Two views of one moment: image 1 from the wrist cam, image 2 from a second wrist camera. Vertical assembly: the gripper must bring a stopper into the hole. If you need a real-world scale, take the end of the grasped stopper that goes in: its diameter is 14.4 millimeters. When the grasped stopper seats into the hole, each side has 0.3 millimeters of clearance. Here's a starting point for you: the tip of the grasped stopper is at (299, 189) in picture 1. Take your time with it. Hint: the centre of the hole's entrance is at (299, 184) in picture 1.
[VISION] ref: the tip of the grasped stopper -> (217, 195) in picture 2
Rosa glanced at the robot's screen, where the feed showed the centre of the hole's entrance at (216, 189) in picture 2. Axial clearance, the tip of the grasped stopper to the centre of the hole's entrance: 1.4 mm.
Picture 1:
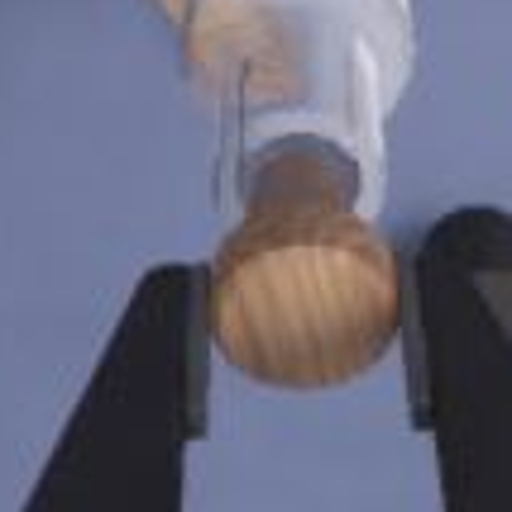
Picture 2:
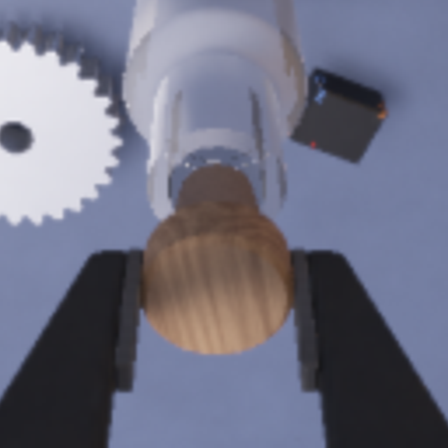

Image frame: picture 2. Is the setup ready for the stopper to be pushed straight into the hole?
Yes. It's lined up and straight, so push it straight in.
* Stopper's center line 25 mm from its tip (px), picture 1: (304, 322)
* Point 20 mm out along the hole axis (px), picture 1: (302, 286)
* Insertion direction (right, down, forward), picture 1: [0.01, -0.62, 0.78]
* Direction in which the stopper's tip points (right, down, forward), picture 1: [0.01, -0.63, 0.78]
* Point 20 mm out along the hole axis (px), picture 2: (217, 267)
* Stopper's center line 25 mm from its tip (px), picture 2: (217, 297)
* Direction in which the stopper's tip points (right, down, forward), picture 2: [0.00, -0.55, 0.84]
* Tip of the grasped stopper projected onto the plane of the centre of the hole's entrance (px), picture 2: (216, 190)
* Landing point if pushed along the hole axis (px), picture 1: (298, 182)
